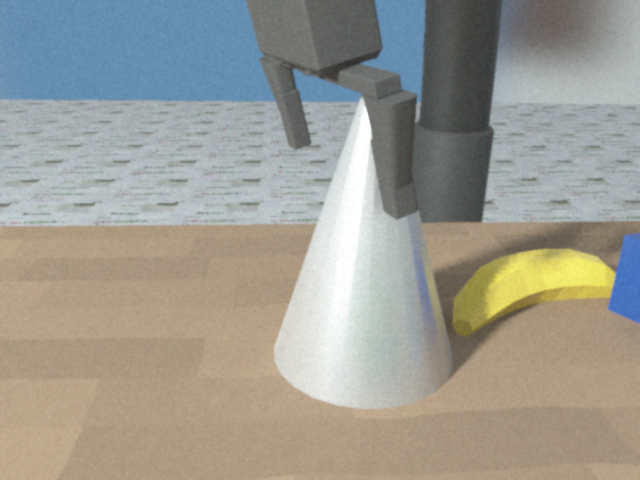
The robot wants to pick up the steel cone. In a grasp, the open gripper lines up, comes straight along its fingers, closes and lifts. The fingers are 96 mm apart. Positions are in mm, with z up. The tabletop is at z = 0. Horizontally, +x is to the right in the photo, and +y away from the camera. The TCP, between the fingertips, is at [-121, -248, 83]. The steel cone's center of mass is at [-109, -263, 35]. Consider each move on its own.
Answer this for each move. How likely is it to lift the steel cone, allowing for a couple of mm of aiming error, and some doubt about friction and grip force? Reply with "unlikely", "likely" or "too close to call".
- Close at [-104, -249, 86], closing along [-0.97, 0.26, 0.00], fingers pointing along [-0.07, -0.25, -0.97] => unlikely
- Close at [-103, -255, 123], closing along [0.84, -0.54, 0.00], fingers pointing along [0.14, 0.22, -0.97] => unlikely
